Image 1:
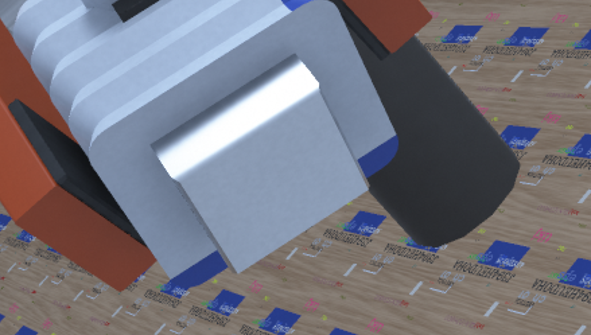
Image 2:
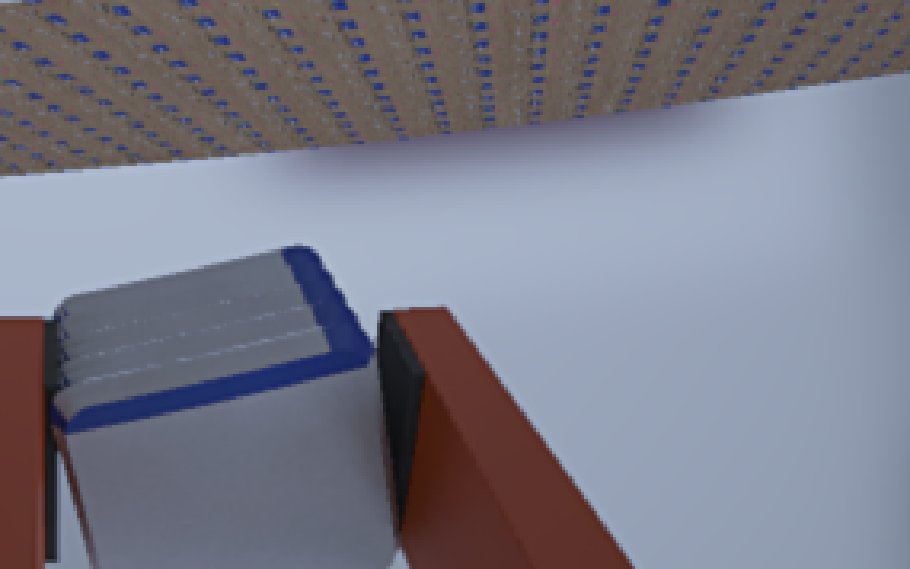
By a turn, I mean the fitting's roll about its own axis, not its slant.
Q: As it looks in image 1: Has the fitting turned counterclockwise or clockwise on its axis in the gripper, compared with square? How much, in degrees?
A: 12.8° clockwise
